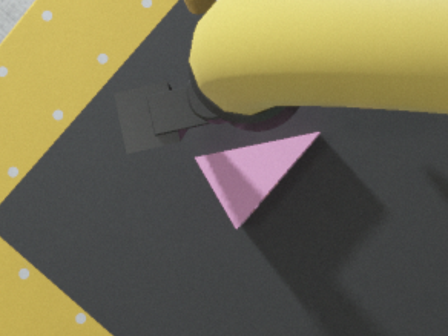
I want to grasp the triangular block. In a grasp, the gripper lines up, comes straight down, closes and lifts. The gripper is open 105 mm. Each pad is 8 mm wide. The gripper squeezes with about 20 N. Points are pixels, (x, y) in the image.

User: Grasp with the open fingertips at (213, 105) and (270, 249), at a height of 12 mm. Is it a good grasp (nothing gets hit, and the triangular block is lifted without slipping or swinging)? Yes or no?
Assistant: Yes
